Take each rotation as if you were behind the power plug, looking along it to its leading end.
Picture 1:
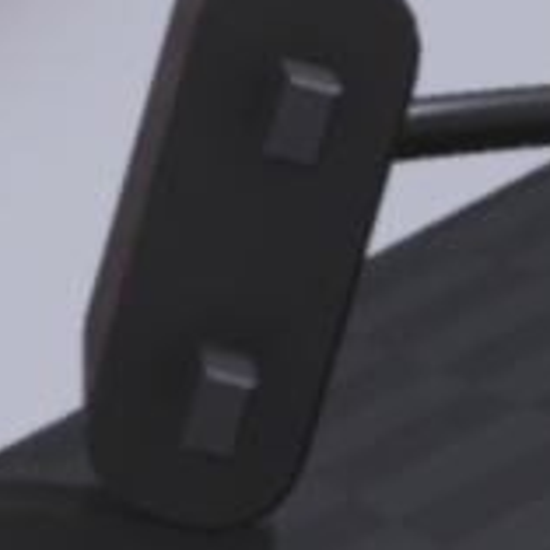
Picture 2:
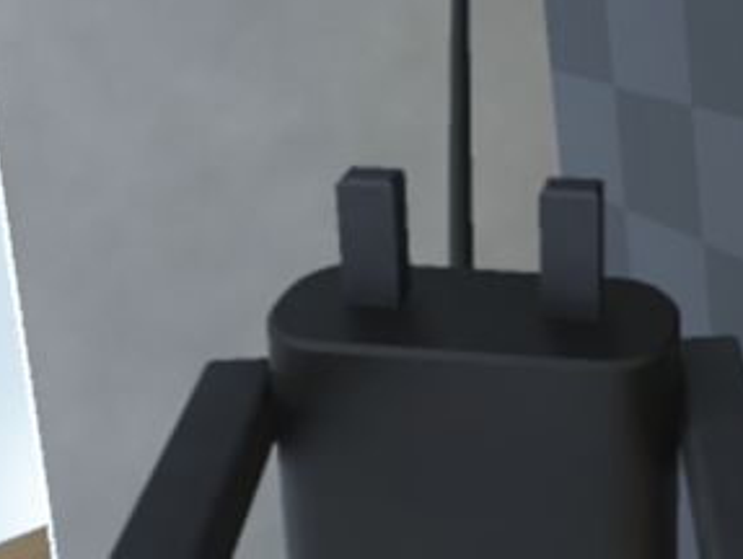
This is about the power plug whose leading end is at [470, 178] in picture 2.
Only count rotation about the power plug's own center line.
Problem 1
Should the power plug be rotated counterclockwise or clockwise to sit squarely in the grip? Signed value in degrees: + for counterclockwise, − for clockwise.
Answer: -11.8
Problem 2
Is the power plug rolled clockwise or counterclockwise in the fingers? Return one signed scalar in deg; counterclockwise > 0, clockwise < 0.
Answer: 11.8
